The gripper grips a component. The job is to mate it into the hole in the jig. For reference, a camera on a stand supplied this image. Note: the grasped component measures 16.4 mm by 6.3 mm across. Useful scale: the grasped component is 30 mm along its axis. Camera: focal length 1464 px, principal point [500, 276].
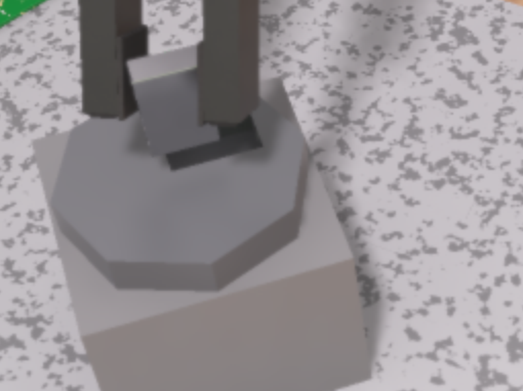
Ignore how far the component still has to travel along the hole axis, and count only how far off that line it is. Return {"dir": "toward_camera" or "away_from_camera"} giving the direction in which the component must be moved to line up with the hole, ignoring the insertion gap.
{"dir": "away_from_camera"}
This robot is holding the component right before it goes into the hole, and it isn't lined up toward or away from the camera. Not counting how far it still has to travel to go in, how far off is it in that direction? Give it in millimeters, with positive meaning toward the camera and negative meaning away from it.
+5.6 mm
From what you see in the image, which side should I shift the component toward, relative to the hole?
The right
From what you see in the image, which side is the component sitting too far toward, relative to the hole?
The left
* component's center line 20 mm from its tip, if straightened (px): [168, 79]
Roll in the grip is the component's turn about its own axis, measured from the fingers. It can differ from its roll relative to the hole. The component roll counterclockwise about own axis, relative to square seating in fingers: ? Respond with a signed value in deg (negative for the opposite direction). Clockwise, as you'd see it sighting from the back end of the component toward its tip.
25
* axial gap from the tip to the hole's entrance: 8.6 mm
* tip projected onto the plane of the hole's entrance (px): [188, 162]
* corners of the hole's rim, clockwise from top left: [159, 135], [249, 111], [263, 146], [171, 171]
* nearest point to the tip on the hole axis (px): [205, 116]
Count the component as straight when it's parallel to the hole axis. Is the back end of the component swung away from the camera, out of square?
No
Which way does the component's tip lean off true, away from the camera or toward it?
Away
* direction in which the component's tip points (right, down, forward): [-0.06, 0.47, 0.88]
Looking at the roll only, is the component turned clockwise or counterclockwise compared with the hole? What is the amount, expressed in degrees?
0 degrees
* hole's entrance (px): [211, 140]
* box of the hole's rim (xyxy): [159, 111, 263, 171]
